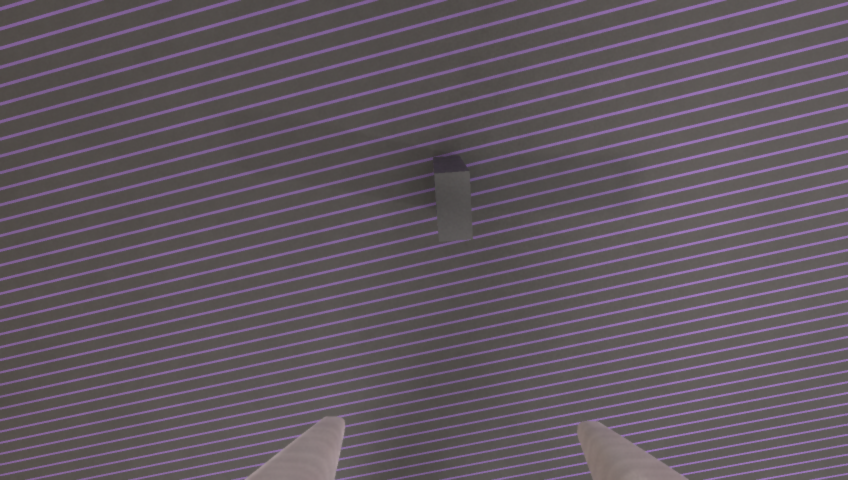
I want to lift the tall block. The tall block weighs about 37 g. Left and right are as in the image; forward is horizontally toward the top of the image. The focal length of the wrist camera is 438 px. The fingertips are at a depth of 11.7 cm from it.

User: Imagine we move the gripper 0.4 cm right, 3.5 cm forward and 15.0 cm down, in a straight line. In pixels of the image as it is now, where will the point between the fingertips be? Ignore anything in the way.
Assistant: (450, 193)

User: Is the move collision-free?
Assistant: Yes

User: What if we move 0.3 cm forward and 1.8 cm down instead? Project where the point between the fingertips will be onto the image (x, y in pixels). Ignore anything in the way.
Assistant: (457, 376)

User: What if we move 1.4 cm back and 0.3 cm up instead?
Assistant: (460, 478)

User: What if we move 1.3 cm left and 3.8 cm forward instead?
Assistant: (411, 296)

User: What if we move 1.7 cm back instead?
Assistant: (459, 476)

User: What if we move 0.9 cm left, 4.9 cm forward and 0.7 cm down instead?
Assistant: (426, 242)

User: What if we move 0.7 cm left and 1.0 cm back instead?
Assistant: (433, 458)

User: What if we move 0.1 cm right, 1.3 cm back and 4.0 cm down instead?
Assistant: (455, 380)
